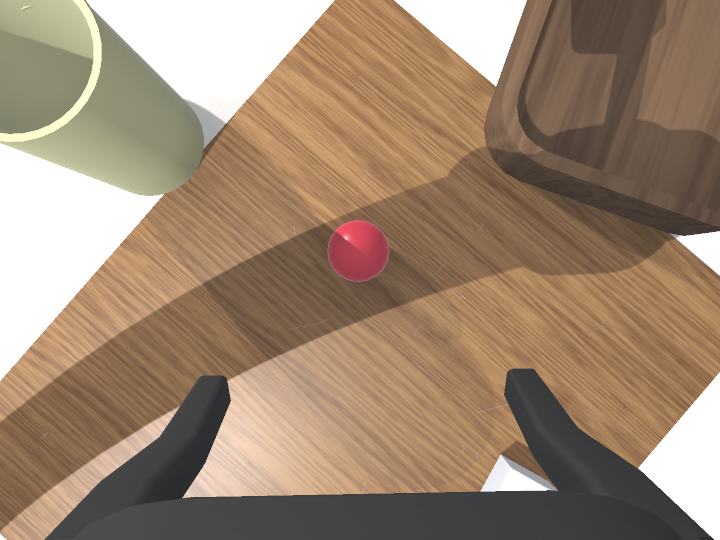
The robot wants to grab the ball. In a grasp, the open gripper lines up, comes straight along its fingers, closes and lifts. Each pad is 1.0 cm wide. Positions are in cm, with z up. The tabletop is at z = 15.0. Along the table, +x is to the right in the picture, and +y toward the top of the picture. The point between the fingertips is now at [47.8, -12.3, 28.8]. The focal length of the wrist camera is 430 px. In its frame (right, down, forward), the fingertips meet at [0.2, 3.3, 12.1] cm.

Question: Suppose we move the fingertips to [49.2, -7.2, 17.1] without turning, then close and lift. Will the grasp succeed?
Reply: Yes

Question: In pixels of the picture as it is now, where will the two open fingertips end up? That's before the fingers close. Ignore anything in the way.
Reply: [320, 245] and [460, 242]

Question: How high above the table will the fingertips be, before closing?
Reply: 2.1 cm

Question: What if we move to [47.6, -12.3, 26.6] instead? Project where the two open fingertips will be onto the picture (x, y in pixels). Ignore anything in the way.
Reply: [242, 373] and [476, 368]

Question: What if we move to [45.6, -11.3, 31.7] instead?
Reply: [84, 379] and [442, 371]
